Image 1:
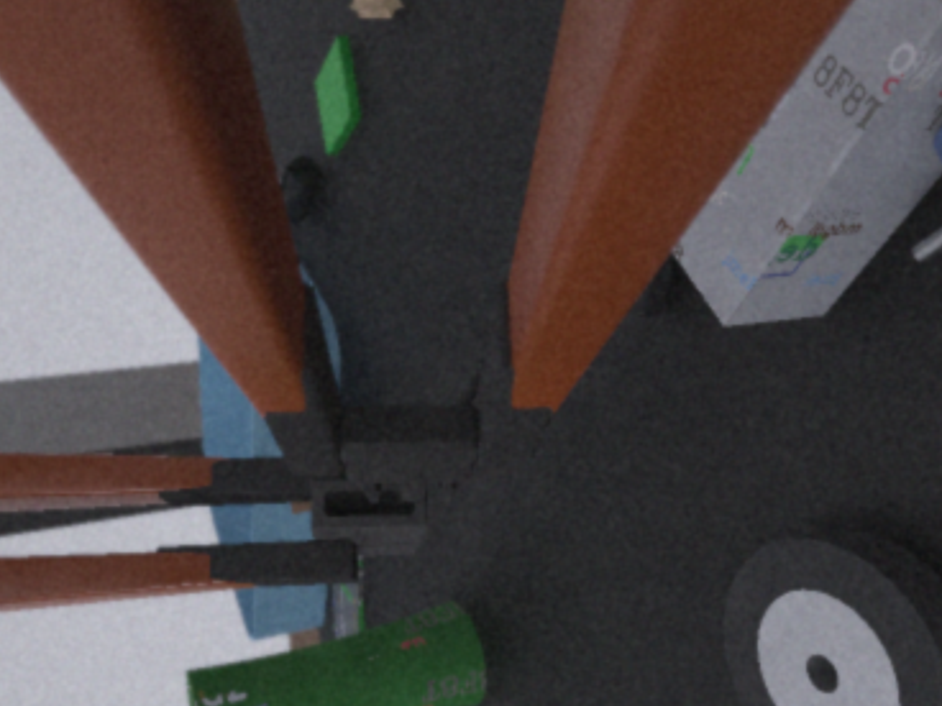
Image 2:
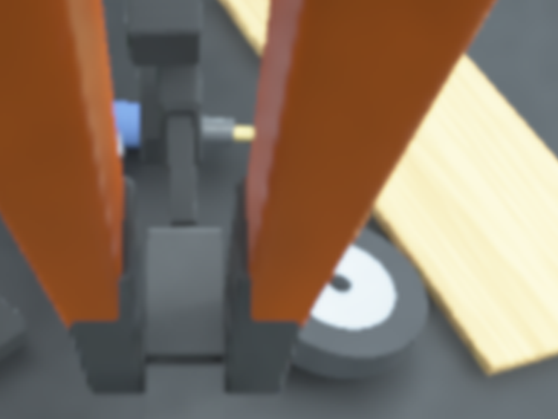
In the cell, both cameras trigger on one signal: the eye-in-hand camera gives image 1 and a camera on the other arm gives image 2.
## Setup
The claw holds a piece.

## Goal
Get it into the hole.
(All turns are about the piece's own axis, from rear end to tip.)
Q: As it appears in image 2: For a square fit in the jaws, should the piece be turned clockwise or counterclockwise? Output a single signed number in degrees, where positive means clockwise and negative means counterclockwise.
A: 0
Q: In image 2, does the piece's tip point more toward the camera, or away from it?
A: Toward
